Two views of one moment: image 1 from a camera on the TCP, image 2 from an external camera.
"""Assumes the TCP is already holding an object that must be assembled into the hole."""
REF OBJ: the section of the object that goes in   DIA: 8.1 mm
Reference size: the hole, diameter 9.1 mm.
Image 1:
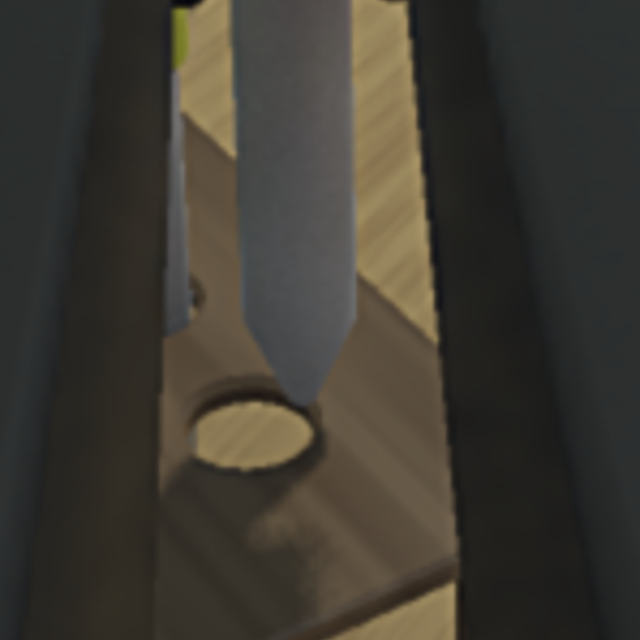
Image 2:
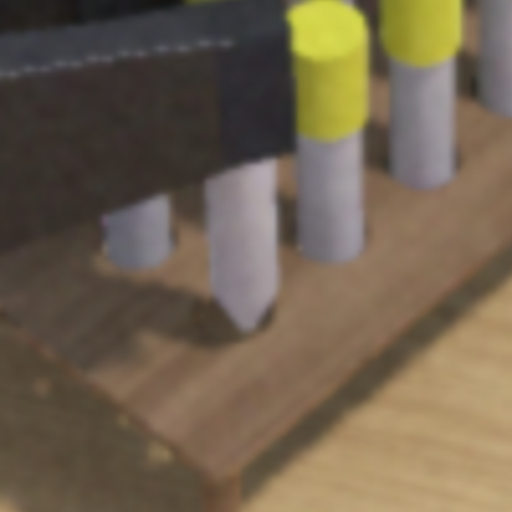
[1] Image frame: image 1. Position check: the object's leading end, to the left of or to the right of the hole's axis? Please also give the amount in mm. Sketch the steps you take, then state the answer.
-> Leading end at (302,396), hole at (249,420)
Gap along the axis ≈ 1.4 mm
Pushed straight in, it lands at (302,413)
Its miss has a component of 53.9 px to the right
Scale that way ≈ 14.11 px/mm
Offset = 53.9 / 14.11 = 3.8 mm
Answer: Right, 3.8 mm
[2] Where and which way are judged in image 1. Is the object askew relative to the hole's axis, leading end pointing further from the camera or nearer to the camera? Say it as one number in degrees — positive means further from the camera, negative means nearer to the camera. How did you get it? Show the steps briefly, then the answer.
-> If it were straight, the object would be seen about 53° from end-on
It's seen about 53° from end-on
Its back end leans 53 - 53 = 0°
Answer: 0
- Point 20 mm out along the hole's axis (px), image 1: (239,178)
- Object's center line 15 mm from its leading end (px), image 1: (296,216)
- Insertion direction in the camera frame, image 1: [0.02, 0.92, 0.40]
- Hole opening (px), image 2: (234,309)
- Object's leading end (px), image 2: (246,324)
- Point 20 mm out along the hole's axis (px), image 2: (228,197)
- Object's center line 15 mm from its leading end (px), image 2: (242,240)
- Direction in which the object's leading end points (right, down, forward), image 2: [0.05, 0.78, 0.62]
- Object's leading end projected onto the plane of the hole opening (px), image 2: (247,332)
